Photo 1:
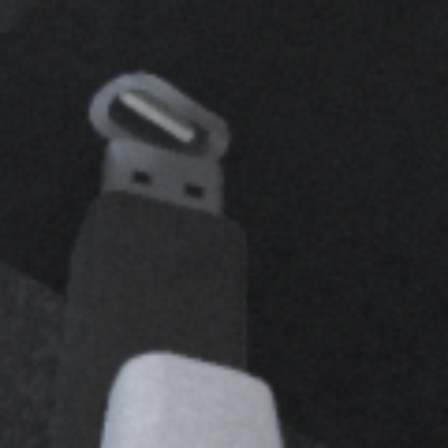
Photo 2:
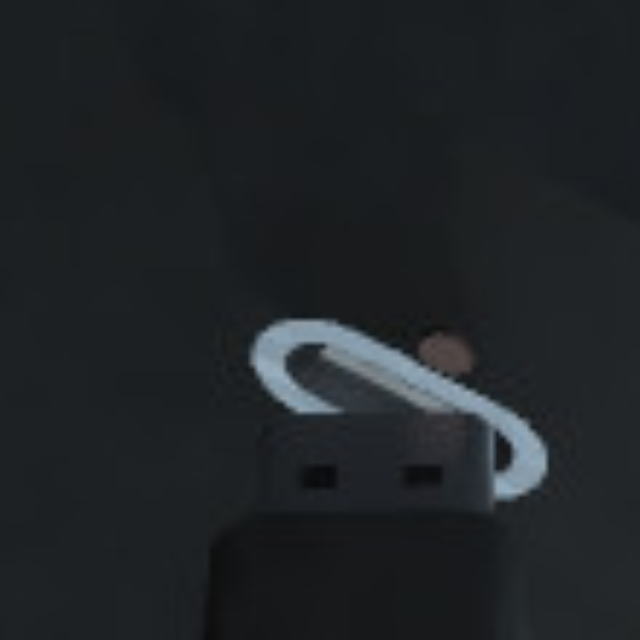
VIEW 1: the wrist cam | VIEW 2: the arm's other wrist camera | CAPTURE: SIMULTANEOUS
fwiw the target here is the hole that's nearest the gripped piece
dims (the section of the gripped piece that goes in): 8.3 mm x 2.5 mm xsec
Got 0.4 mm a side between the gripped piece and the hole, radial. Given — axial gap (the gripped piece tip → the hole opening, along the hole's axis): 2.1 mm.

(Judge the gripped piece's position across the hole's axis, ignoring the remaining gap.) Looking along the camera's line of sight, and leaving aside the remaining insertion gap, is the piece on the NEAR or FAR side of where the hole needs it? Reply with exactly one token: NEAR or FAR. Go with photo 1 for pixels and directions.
FAR
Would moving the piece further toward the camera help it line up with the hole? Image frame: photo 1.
Yes
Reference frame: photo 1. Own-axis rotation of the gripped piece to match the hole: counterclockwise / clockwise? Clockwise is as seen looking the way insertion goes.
clockwise
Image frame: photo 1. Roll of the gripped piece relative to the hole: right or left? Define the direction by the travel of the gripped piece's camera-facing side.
left
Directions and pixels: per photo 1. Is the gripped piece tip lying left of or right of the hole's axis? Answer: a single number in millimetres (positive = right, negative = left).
-0.5
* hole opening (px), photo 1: (160,125)
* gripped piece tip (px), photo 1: (164,160)
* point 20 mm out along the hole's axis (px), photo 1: (235,349)
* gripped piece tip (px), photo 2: (377,433)
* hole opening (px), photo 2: (399,408)
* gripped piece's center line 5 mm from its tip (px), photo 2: (371,540)
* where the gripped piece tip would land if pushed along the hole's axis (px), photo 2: (393,386)
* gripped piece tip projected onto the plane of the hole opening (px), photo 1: (157,139)
